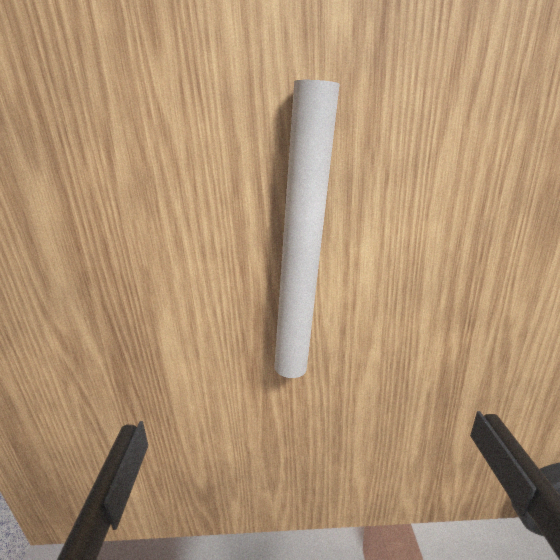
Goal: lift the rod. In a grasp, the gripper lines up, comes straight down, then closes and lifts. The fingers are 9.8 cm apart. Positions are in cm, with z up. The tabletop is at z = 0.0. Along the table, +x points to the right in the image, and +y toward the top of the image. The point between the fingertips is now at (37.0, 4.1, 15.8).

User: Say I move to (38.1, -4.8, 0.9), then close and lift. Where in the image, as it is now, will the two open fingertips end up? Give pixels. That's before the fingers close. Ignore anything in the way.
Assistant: (239, 364) and (363, 360)

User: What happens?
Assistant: It's held firmly, and lifts cleanly.

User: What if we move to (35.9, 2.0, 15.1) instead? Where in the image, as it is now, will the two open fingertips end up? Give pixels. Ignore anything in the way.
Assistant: (129, 462) and (416, 453)

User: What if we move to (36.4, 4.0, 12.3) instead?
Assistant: (160, 363) and (410, 356)
